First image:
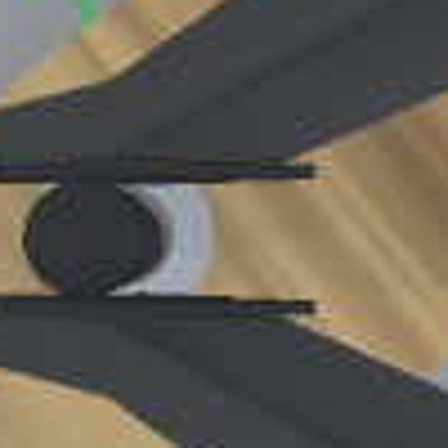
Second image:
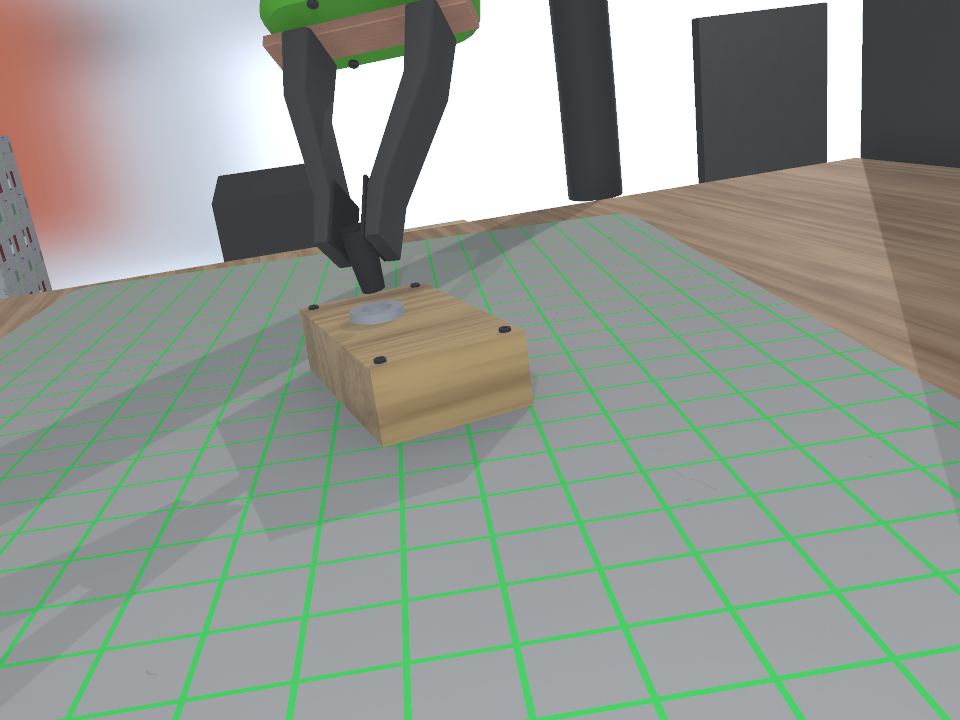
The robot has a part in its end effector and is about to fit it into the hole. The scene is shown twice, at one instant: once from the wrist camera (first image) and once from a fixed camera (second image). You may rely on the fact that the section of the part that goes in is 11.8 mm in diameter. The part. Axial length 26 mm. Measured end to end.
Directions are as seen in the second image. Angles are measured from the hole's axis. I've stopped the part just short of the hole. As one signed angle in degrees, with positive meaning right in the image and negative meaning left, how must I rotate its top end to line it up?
7°

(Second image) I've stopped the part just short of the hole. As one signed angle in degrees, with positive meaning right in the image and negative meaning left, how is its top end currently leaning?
-7°

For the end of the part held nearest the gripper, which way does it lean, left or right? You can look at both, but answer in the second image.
left

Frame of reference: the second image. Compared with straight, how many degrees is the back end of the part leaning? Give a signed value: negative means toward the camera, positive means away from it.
-7°

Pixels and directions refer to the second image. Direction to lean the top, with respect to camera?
Away from the camera.

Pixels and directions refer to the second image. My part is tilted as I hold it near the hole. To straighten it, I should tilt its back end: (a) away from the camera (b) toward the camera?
a
